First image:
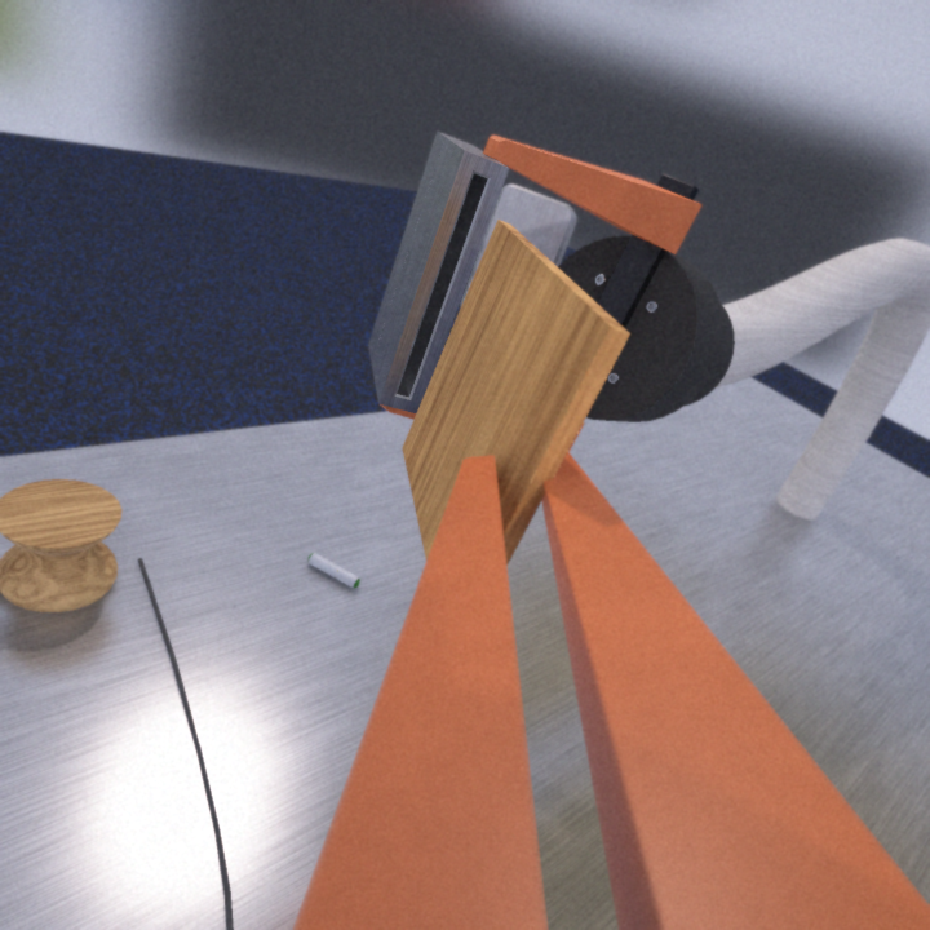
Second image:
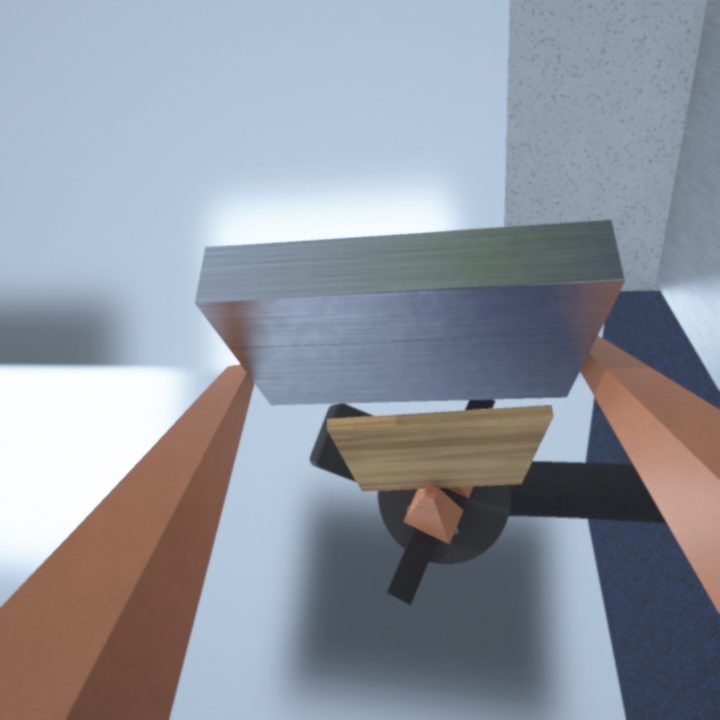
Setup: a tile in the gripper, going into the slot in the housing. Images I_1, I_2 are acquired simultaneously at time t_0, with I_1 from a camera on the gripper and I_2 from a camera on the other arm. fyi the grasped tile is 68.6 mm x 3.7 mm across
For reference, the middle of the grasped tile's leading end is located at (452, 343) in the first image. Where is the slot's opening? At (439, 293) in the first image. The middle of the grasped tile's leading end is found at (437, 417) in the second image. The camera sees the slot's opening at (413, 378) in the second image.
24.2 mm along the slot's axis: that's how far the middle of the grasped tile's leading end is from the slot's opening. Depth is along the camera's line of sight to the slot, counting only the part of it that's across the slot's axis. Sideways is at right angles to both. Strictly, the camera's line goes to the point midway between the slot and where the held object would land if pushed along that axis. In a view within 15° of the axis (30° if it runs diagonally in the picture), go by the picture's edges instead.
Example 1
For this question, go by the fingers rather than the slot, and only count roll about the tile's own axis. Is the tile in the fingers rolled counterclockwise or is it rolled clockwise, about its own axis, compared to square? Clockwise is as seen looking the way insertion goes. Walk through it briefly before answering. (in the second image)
Across its leading end, its midline runs from (327, 424) to (552, 410)
Square in the fingers, that would run from (339, 376) to (548, 463)
So it's rolled about 28° clockwise
Final answer: Clockwise

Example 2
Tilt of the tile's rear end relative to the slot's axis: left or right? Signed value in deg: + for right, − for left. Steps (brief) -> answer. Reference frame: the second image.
Leading end at (437, 417)
50 mm back along its center line: (439, 463)
If it were straight, that would be at (439, 463)
The difference has a component of 0.0 px right
At about 2.62 px/mm, that's 0.0 / 2.62 = 0.0 mm
Its rear end leans asin(0.0 / 50) = 0° that way
Final answer: 0

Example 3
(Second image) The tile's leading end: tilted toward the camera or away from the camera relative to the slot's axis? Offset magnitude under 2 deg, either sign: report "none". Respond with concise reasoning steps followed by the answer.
Leading end at (437, 417)
50 mm back along its center line: (439, 463)
If it were straight, that would be at (439, 463)
The difference has a component of 0.0 px toward the camera
At about 2.54 px/mm, that's 0.0 / 2.54 = 0.0 mm
Its rear end leans asin(0.0 / 50) = 0° that way
Final answer: none

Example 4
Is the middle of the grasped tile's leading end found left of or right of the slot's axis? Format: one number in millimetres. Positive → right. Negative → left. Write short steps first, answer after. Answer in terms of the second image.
Leading end at (437, 417), slot at (413, 378)
Gap along the axis ≈ 24.2 mm
Pushed straight in, it lands at (436, 385)
Its miss has a component of 22.5 px right
Scale that way ≈ 3.74 px/mm
Offset = 22.5 / 3.74 = 6.0 mm
Final answer: 6.0

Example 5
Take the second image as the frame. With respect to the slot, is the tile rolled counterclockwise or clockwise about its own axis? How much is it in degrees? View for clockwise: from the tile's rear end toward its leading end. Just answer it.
Clockwise, 2 deg
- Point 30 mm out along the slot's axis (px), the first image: (456, 327)
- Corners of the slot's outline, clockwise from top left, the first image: (474, 173), (488, 179), (409, 398), (396, 394)
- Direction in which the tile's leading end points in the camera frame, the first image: [-0.18, -0.49, 0.85]
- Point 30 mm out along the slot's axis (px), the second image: (418, 417)
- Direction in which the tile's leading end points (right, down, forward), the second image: [-0.14, -0.44, -0.89]
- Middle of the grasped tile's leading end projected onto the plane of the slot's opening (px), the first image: (439, 315)

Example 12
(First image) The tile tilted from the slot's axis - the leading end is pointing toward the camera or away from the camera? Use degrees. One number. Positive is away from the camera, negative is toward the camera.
0

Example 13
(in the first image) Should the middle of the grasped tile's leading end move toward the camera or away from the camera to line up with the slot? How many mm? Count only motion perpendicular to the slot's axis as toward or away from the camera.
Toward, 5.9 mm

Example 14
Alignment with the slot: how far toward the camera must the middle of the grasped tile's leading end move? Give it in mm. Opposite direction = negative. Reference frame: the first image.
5.9
